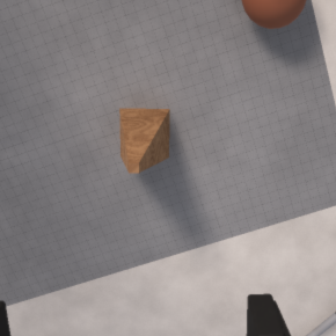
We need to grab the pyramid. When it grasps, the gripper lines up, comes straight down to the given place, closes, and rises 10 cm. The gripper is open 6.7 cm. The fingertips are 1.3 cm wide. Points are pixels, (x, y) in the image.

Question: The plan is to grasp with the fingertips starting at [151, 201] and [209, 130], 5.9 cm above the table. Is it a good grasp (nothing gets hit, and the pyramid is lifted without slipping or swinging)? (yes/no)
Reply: no
